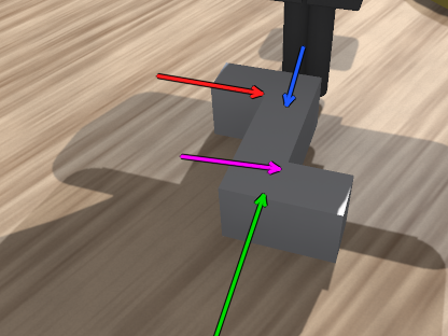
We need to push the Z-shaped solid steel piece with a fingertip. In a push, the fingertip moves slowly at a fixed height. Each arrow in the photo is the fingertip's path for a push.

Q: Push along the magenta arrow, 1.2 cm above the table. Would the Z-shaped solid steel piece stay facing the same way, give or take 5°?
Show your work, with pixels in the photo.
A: The push goes from [182, 156] to [278, 169].
In the photo, it goes mostly right.
The center of mass is at [274, 151].
The push's line passes below the center of mass.
Pushing right, below the center of mass, turns it counterclockwise.
Answer: No.
